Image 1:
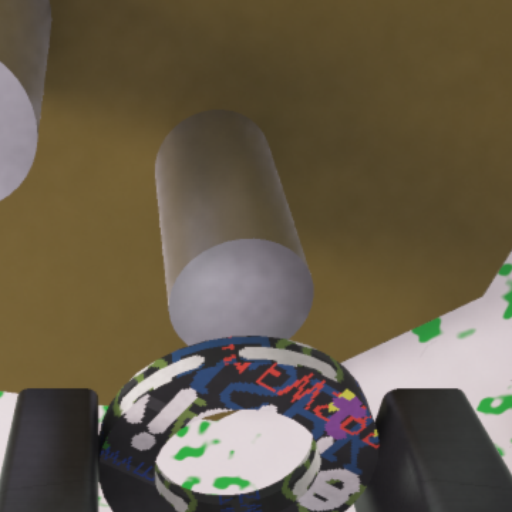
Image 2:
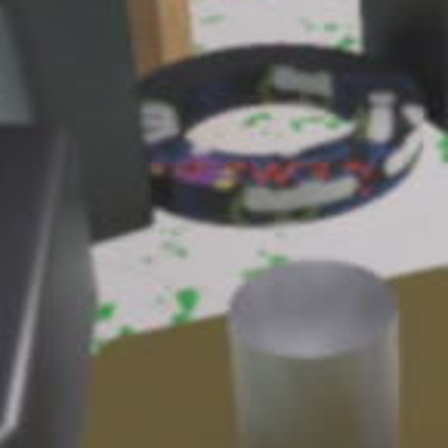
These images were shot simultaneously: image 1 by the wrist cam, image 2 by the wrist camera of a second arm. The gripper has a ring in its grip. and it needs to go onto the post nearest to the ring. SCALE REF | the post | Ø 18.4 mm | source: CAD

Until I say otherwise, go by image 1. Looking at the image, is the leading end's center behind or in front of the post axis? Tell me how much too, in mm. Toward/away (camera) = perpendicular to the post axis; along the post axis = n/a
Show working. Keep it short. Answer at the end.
Image 1: leading end at [231, 442], post at [240, 302]
Image 2: leading end at [268, 148], post at [312, 305]
Let g be the gap along the axis, d the offset away from image 1's camera, and s the offset to the right in image 1
s ≈ -4.2 mm
In image 1 it looks 16.6 mm out along the axis: 0.59 g + 0.81 d + 0.03 s = 16.6
In image 2 it looks 17.5 mm out along the axis: 0.81 g + 0.43 d - 0.39 s = 17.5
Solving: g = 14.1 mm, d = 10.4 mm
So: Behind, 10.4 mm
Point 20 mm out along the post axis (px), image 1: [262, 408]
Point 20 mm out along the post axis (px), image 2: [303, 144]
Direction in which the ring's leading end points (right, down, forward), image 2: [0.05, 0.83, 0.55]
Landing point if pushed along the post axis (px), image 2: [275, 253]
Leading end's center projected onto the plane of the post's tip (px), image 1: [220, 371]
